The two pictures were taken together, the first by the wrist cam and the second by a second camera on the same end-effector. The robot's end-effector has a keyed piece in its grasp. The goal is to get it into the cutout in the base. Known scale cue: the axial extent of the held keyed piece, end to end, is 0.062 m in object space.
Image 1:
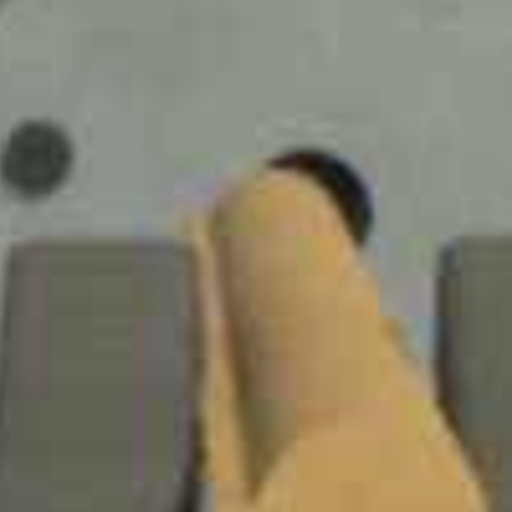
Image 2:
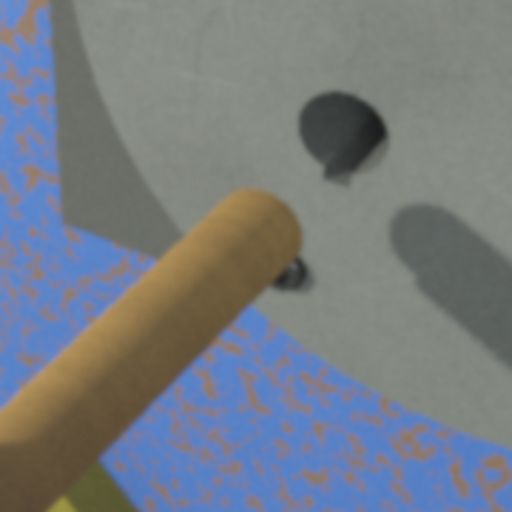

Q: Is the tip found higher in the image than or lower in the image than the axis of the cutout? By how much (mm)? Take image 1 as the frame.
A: Higher, 1 mm
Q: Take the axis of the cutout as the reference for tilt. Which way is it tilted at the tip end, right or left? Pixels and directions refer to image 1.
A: left
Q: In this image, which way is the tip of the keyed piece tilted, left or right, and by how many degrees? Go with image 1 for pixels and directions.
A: Left, 4 degrees
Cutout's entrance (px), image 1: [307, 213]
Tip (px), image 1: [273, 235]
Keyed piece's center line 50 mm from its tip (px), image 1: [340, 445]
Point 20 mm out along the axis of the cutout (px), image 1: [306, 267]
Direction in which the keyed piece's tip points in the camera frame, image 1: [0.01, -0.13, 0.99]
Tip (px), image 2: [259, 228]
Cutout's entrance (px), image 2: [342, 133]
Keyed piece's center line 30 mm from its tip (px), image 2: [56, 427]
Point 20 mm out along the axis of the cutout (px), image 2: [222, 261]
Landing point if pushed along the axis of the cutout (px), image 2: [333, 150]
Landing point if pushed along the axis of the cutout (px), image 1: [276, 204]
